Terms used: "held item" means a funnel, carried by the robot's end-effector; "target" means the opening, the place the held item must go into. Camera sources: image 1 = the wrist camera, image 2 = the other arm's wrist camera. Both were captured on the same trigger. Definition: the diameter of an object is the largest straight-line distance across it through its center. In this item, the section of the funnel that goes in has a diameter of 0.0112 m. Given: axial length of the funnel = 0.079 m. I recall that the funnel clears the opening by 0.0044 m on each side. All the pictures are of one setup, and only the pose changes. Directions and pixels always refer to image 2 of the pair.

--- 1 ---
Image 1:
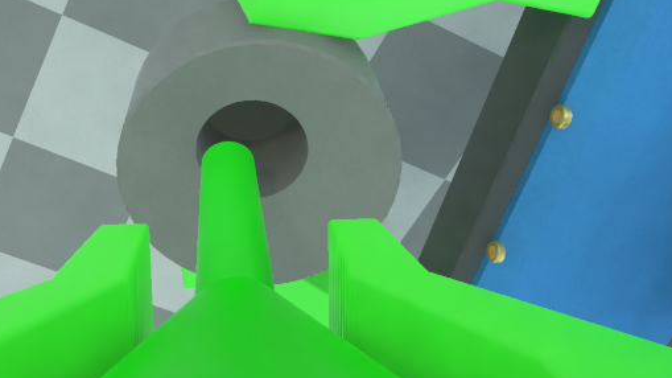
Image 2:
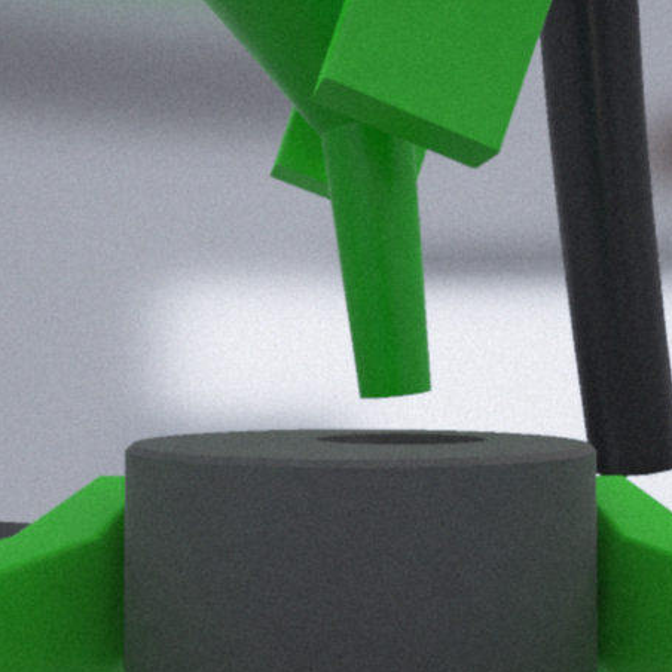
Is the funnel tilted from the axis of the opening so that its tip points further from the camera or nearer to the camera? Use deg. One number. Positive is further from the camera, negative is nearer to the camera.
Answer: 4.0

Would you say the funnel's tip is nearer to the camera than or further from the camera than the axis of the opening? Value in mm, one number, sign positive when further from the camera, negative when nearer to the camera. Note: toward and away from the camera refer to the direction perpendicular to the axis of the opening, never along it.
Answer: 4.2
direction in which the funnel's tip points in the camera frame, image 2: [0.11, 0.99, 0.04]
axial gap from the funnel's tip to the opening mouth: 5.2 mm

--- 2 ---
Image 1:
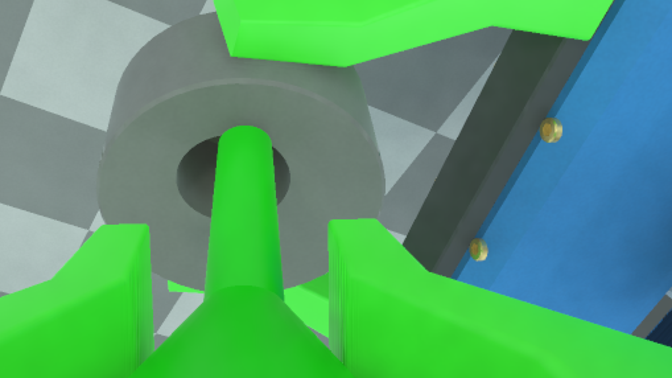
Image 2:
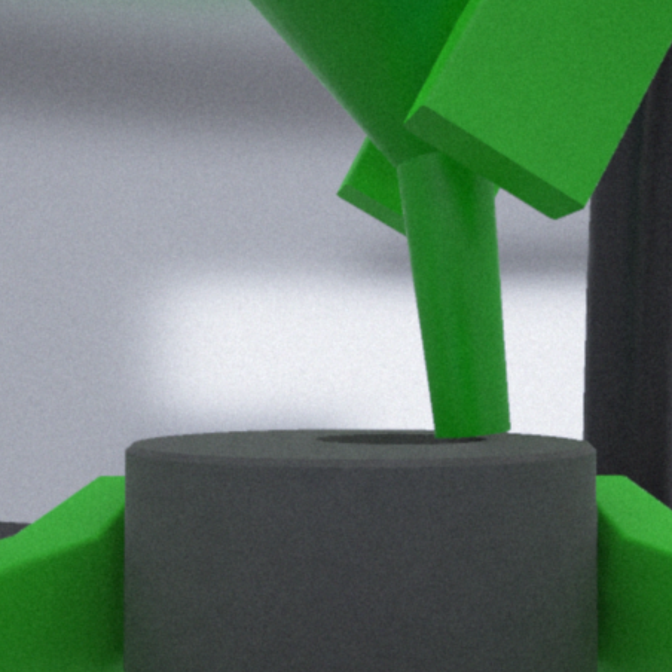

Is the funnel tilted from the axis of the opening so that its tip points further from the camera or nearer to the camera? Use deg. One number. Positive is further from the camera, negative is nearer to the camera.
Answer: 0.9
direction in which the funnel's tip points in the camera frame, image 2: [0.10, 0.99, -0.02]
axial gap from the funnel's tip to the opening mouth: 0.6 mm

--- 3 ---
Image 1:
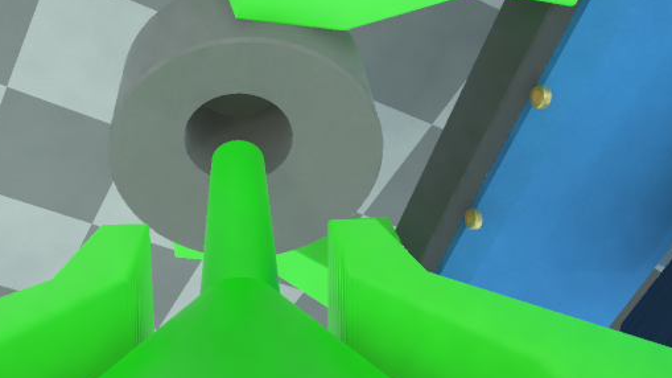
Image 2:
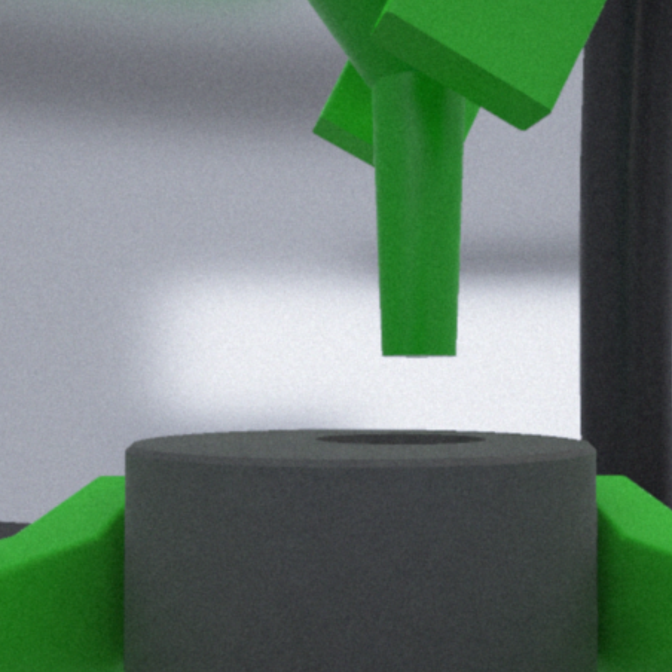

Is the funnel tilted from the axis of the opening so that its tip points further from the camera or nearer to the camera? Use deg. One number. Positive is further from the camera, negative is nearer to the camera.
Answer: 0.0

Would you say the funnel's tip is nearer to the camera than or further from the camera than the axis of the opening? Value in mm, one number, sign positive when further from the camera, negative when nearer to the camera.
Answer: 0.8
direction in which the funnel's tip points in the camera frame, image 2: [0.00, 1.00, -0.02]
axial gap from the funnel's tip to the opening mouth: 9.7 mm

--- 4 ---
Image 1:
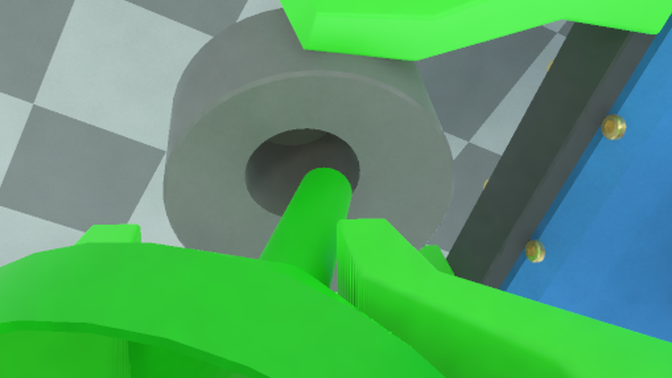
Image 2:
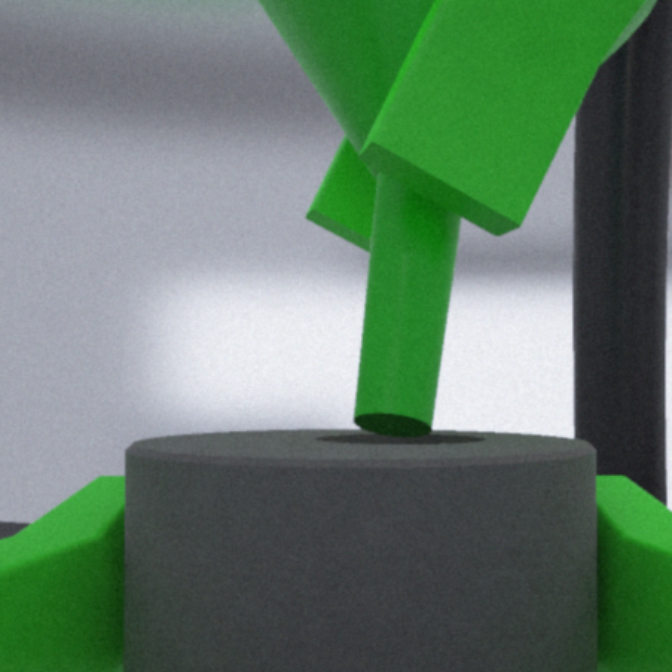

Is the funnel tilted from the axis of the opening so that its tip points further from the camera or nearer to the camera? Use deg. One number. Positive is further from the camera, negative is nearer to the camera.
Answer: -19.5

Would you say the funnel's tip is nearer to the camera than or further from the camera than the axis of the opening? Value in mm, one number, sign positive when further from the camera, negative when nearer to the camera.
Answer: -4.5
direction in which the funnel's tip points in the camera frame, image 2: [-0.13, 0.93, -0.35]
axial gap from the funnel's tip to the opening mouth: 1.7 mm

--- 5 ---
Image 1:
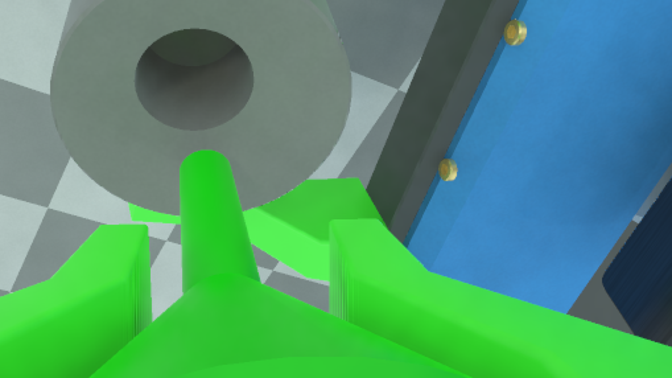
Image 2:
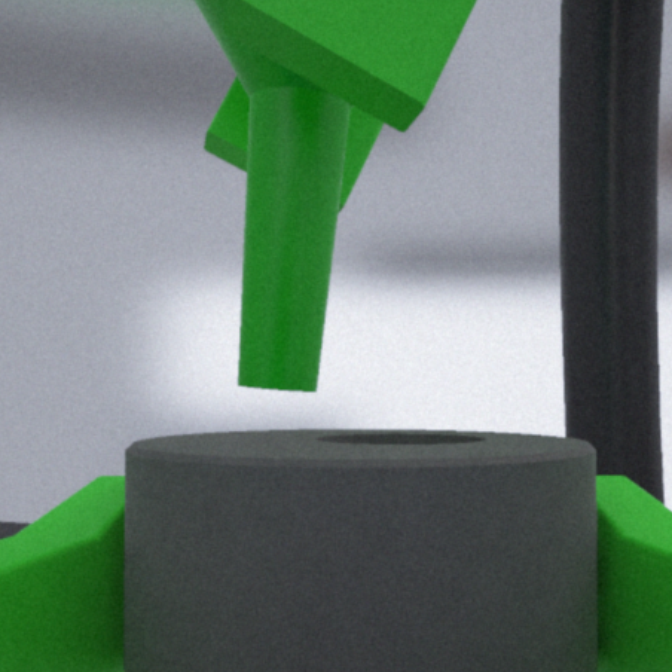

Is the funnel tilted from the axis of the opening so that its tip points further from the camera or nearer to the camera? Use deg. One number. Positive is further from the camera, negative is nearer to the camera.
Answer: 2.0

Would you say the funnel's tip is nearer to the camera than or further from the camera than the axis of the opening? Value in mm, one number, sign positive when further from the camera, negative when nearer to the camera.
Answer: -4.1
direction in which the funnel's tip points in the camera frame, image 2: [-0.08, 1.00, 0.01]
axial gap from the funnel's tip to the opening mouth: 5.9 mm

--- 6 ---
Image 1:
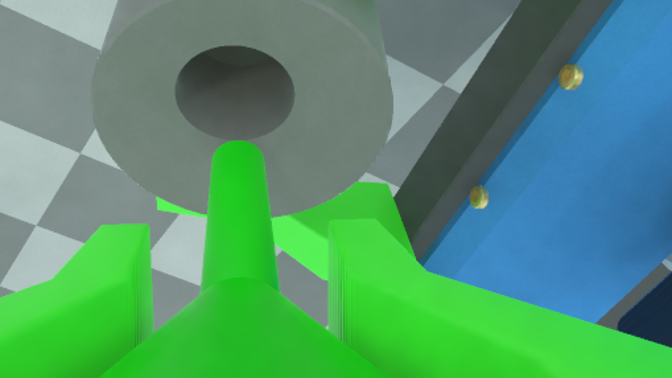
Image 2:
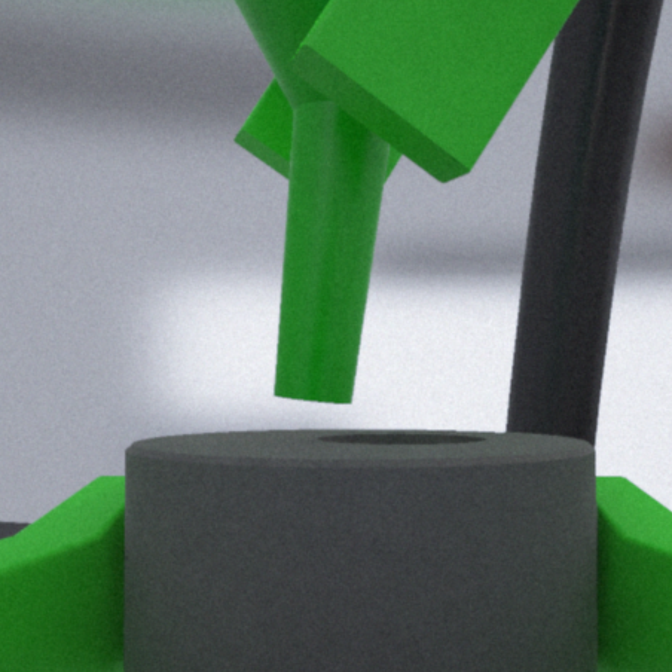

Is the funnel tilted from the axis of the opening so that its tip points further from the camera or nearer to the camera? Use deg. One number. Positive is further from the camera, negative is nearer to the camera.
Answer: 1.7

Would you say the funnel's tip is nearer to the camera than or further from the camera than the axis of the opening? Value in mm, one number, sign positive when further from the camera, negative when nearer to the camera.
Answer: -3.8
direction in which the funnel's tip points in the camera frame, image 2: [-0.11, 0.99, 0.00]
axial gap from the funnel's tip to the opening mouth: 4.6 mm
